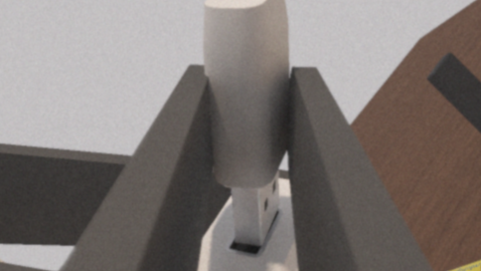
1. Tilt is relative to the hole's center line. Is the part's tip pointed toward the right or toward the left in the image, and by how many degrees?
Toward the right, 2°
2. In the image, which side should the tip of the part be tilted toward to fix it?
Left
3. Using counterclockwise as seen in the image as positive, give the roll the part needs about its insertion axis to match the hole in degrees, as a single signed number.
-3
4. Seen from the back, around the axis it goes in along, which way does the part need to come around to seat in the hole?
Clockwise
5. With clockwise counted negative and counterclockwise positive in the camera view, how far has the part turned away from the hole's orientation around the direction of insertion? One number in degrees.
+3°
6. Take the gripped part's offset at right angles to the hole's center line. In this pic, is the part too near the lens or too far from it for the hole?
Too far
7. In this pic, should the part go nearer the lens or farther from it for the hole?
Nearer
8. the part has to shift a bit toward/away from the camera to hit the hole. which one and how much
toward, 1 mm
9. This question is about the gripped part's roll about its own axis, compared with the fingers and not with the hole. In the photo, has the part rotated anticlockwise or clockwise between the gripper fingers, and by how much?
It has rotated 16° clockwise between the fingers.
